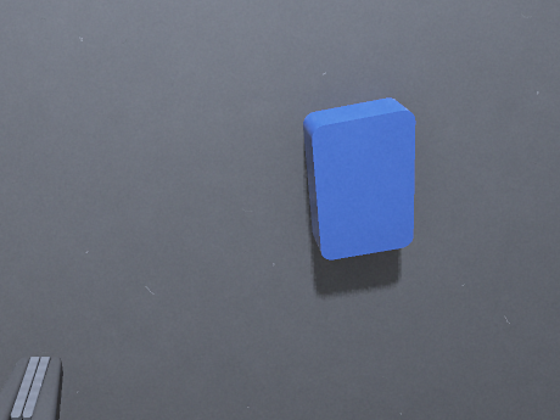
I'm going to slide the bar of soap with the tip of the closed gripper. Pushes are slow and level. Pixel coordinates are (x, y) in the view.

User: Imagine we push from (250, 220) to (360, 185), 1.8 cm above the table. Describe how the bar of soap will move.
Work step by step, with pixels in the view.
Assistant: In the view, it goes mostly right.
The center of mass is at (359, 181). Projected to the push's height, it's at (362, 185).
The push's line passes through the center of mass.
Pushing right, through the center of mass, slides it with almost no turn.
Answer: It slides along with almost no turn.
